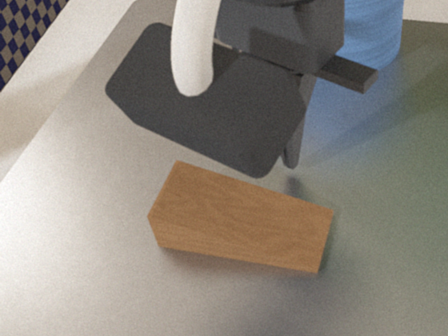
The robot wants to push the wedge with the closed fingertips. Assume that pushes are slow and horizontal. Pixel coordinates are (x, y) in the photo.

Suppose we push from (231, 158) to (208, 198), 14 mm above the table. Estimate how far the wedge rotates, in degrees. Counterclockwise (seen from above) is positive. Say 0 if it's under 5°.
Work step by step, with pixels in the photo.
In the photo, it goes mostly down.
The center of mass is at (225, 216). Projected to the push's height, it's at (223, 209).
The push's line passes left of the center of mass.
Pushing down, left of the center of mass, turns it counterclockwise.
Answer: 16
